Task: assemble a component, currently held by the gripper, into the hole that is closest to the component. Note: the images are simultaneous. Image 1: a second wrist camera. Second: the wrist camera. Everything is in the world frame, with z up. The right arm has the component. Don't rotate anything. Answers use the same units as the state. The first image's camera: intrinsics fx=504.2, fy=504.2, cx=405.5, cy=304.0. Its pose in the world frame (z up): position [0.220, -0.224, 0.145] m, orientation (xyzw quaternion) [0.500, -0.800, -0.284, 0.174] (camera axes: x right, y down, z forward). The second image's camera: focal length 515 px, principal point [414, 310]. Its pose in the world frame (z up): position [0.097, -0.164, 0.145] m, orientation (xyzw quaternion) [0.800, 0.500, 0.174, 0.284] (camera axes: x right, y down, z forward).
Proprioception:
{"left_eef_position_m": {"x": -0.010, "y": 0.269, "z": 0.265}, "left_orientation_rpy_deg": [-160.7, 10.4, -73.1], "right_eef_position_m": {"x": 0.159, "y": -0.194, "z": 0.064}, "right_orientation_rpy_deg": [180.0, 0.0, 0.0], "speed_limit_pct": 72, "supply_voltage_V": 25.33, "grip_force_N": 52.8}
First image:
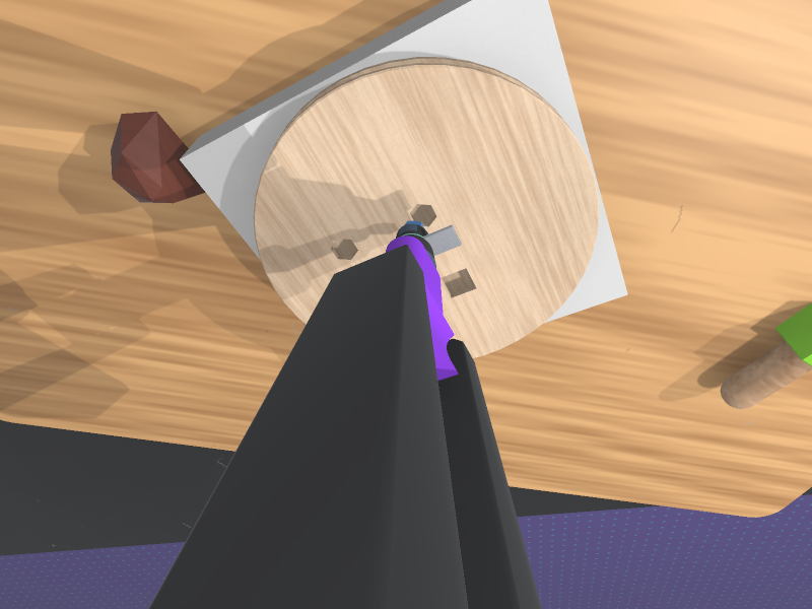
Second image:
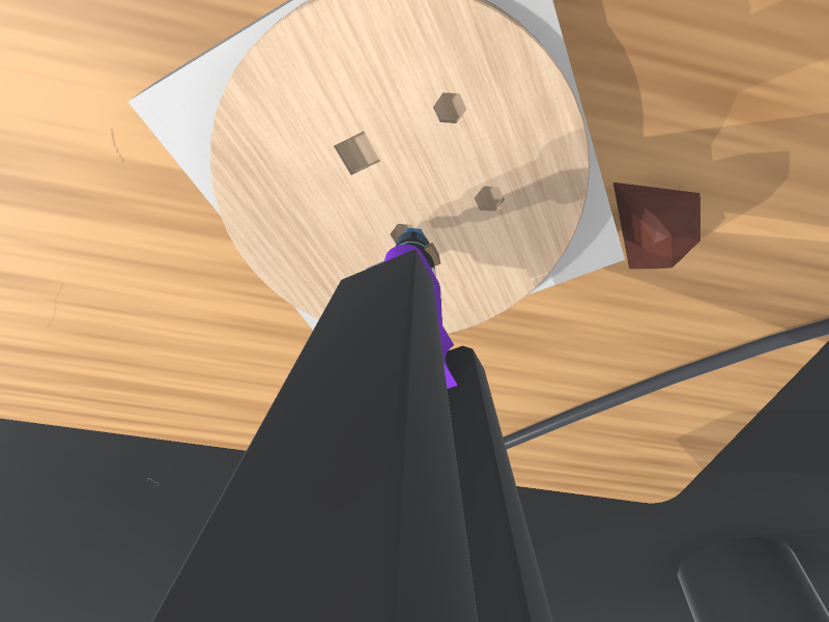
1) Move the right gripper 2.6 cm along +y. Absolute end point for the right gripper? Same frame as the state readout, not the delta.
{"x": 0.159, "y": -0.168, "z": 0.064}
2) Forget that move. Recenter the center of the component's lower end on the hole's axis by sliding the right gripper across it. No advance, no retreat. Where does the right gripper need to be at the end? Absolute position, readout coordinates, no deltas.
{"x": 0.160, "y": -0.197, "z": 0.064}
